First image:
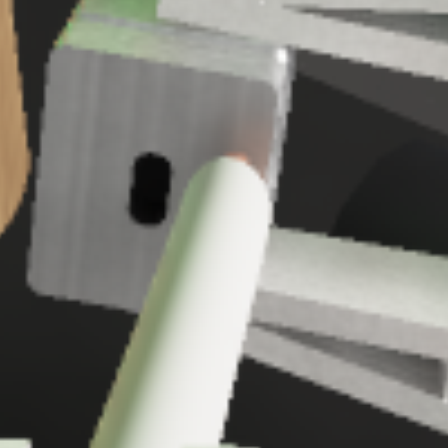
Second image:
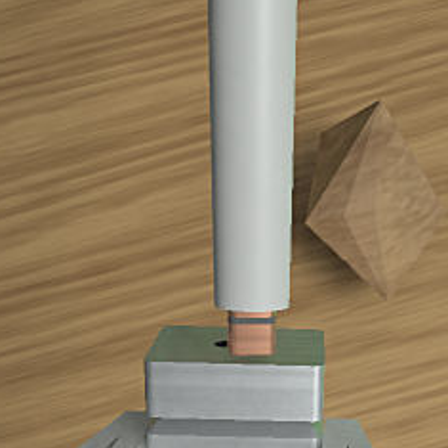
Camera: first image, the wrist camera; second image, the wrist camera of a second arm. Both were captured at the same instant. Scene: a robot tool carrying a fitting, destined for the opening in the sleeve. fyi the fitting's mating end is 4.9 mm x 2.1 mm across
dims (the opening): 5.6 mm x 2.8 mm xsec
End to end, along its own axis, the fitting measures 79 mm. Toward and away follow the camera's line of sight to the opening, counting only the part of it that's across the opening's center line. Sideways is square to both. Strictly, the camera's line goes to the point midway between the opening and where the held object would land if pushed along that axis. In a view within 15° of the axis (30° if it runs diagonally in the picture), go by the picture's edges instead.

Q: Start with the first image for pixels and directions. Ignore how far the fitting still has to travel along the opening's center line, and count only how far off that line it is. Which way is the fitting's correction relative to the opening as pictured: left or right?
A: Left
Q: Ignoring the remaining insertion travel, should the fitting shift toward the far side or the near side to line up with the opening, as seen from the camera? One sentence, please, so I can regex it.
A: It should shift toward the far side.
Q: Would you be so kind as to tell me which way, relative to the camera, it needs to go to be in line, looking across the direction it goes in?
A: Away from the camera
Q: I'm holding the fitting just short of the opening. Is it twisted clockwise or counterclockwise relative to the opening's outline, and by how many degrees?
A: Counterclockwise, 8 degrees.
